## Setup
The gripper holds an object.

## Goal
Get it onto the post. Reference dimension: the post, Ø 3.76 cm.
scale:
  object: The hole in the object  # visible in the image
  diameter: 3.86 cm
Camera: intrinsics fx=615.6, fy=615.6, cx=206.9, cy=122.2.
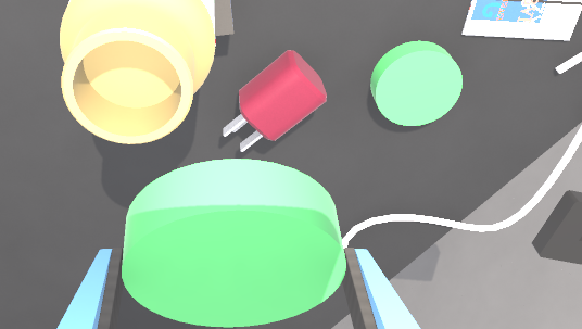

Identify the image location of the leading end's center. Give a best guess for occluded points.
[231, 225]
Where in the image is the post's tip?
[127, 90]
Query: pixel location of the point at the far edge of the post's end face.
[124, 143]
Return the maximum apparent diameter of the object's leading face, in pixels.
209 px
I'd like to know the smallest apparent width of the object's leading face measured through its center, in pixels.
121 px
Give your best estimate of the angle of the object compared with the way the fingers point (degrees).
14°
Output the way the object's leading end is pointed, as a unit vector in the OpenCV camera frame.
[-0.02, -0.72, 0.69]
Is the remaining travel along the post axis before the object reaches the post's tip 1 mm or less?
No
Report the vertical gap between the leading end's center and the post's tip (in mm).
58.5 mm
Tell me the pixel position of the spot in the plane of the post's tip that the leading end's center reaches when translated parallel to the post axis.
[224, 88]
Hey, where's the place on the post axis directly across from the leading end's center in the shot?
[95, 228]
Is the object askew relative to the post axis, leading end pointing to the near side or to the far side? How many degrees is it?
Near side, 14°
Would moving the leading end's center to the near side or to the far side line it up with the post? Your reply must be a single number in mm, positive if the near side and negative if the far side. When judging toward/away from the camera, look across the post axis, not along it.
-3.6
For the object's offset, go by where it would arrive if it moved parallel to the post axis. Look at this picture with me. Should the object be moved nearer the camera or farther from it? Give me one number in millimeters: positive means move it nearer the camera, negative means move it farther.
-3.6 mm
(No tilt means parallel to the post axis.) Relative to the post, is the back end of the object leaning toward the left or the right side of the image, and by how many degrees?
Toward the right side, 2 degrees
